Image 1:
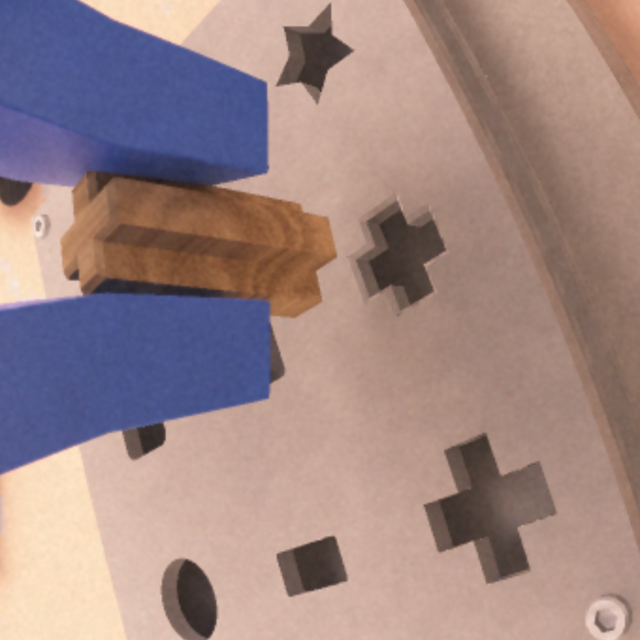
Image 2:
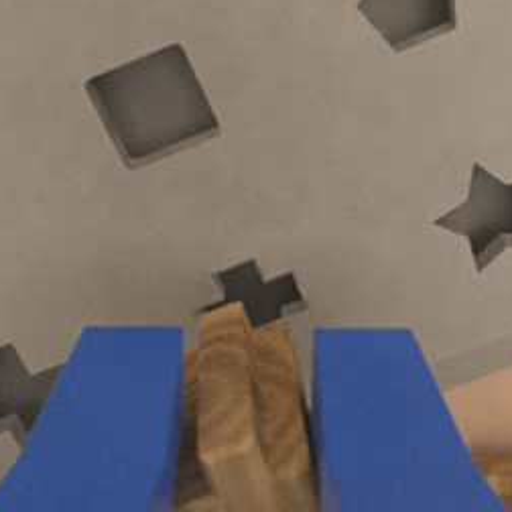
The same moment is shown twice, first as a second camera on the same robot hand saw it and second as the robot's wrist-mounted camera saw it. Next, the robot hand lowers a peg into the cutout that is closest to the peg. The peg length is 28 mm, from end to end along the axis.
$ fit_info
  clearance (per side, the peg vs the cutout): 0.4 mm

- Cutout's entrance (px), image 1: (396, 254)
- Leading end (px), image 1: (302, 261)
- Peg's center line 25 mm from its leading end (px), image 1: (111, 233)
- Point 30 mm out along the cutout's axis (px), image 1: (220, 230)
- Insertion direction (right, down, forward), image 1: [0.76, 0.00, 0.65]
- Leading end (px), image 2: (238, 353)
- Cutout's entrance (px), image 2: (252, 312)
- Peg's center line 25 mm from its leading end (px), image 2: (249, 490)
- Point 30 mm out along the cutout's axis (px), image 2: (252, 478)
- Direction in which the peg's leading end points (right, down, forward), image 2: [-0.08, -0.13, 0.99]
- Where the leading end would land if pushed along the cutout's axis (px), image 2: (240, 288)
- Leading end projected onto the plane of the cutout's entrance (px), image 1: (375, 269)

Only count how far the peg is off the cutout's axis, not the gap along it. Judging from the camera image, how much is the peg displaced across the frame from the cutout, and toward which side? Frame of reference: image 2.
1.7 mm toward the left

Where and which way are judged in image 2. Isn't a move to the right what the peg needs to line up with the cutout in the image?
Yes

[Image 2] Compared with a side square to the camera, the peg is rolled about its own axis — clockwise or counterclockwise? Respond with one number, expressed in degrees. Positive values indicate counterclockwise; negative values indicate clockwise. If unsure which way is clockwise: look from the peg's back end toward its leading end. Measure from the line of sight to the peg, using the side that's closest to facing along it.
15

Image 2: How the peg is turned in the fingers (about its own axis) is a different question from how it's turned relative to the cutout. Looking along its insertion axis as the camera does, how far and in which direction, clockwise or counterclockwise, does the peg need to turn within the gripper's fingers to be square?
It needs to turn 20° clockwise in the fingers.

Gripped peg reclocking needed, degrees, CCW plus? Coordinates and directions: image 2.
-20°

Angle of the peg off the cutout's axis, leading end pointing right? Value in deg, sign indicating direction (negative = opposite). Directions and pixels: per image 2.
-3

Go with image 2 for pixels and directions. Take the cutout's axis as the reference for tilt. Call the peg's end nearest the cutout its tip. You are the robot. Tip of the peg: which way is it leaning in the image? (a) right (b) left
b

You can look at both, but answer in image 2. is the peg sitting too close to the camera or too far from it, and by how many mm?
too close to the camera, 3.4 mm

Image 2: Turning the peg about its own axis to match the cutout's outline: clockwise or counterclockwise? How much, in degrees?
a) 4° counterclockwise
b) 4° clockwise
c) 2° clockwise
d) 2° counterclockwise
a

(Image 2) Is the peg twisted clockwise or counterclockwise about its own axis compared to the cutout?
Clockwise

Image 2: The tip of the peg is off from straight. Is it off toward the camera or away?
away

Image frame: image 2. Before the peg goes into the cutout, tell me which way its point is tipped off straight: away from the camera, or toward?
Away

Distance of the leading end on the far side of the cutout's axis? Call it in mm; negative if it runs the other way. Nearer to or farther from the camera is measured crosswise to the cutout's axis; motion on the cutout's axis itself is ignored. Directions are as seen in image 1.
3.1

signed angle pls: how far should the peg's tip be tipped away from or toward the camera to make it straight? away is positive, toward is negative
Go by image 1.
+7°

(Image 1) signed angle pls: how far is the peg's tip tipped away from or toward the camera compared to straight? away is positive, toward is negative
-7°
